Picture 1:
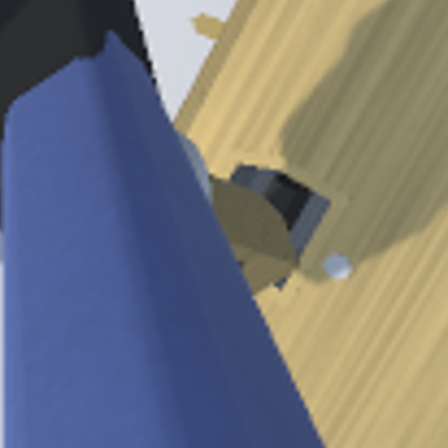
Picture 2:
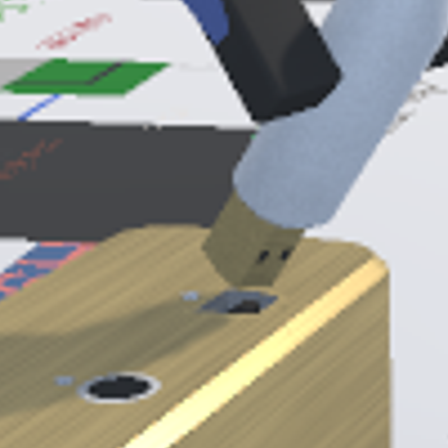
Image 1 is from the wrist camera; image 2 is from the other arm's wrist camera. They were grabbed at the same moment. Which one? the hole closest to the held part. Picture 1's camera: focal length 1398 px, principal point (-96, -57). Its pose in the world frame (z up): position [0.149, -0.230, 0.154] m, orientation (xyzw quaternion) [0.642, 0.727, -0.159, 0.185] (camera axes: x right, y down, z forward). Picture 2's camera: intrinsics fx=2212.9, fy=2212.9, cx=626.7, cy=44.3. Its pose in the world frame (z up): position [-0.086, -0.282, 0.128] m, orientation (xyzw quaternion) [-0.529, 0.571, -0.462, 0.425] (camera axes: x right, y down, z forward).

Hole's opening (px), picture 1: (263, 219)
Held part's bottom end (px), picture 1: (250, 250)
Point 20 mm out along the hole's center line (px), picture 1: (192, 271)
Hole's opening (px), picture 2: (240, 302)
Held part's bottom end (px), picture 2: (239, 267)
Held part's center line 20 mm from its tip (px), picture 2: (311, 148)
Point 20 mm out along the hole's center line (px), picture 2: (234, 145)
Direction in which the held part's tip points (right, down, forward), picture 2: [-0.51, 0.75, 0.42]
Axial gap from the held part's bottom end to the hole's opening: 3.9 mm
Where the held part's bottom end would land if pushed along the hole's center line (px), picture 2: (240, 298)
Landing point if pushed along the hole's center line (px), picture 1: (262, 241)

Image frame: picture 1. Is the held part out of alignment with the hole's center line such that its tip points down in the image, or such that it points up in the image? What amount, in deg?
20 degrees down

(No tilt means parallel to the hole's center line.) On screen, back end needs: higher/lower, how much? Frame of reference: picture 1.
Lower, 20°

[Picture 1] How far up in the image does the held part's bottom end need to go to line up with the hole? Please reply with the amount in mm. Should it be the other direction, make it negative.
1.8

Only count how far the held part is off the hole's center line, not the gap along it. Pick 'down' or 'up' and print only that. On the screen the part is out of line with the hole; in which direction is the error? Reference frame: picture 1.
down

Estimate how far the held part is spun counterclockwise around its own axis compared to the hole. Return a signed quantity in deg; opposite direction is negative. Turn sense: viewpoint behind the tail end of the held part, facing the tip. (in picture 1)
-28

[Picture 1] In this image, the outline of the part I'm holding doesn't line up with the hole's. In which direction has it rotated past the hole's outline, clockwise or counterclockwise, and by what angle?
Clockwise, 28°.

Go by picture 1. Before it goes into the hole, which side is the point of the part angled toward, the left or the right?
It's angled toward the right.

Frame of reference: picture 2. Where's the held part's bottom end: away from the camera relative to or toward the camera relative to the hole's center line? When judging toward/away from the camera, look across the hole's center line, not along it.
Away

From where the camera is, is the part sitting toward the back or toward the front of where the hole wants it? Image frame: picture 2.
back
